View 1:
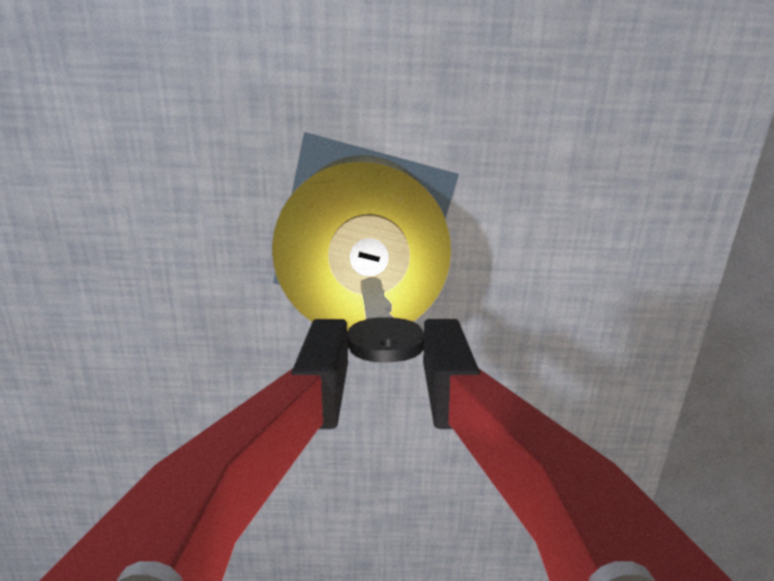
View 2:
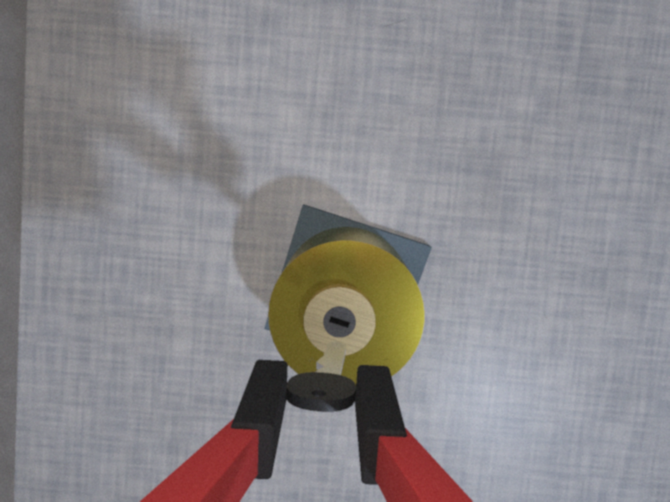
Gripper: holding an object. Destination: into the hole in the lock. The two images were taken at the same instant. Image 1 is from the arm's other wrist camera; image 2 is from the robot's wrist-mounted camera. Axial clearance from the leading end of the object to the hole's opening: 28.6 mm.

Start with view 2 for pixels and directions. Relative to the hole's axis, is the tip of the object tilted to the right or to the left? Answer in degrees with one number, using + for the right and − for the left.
4
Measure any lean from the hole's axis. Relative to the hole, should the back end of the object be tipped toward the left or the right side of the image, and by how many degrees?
Toward the right side, 4 degrees
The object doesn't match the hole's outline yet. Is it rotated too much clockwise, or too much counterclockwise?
It's rotated too much counterclockwise.
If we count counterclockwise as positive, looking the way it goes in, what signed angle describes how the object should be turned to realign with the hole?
-15°
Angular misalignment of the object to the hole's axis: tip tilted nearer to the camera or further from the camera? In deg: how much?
4° further
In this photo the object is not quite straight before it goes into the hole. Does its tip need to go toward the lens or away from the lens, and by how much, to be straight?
Toward the lens, 4°
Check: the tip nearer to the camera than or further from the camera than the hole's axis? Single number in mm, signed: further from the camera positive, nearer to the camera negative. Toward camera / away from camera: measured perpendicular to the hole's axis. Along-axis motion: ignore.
-1
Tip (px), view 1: x=372, y=280
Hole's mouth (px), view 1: x=369, y=257
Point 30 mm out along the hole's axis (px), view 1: x=369, y=278
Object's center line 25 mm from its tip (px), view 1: x=379, y=310
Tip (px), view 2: x=335, y=344
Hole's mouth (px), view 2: x=339, y=322
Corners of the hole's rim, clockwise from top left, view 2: x=330, y=316, x=350, y=322, x=348, y=328, x=328, y=321
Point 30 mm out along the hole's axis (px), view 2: x=338, y=348
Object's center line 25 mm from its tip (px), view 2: x=328, y=368
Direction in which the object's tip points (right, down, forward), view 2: [0.10, -0.11, 0.99]
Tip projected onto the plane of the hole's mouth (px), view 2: x=337, y=320
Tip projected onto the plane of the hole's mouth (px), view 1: x=371, y=259
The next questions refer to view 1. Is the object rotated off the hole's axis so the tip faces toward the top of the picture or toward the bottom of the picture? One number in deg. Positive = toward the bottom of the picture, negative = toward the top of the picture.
-4
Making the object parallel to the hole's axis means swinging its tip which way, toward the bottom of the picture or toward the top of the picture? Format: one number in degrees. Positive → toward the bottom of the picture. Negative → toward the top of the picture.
4
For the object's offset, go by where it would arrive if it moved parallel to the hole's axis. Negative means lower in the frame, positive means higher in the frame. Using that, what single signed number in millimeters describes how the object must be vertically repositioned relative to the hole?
+1 mm
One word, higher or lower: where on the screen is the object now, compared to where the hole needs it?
lower
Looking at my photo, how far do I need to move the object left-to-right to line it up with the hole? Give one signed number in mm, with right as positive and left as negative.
-1 mm
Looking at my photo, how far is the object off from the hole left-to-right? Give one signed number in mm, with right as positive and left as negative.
+1 mm
